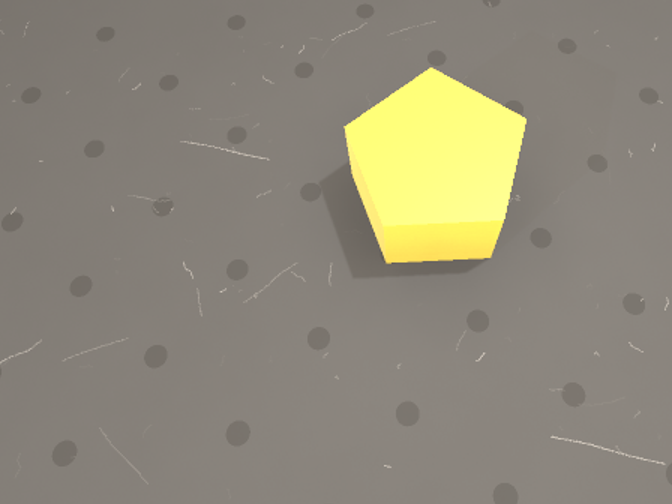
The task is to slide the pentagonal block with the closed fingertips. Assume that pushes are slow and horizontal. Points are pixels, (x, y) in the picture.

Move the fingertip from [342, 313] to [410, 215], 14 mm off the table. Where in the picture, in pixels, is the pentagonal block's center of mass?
[435, 173]

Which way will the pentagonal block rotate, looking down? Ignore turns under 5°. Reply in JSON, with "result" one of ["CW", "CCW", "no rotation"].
{"result": "no rotation"}
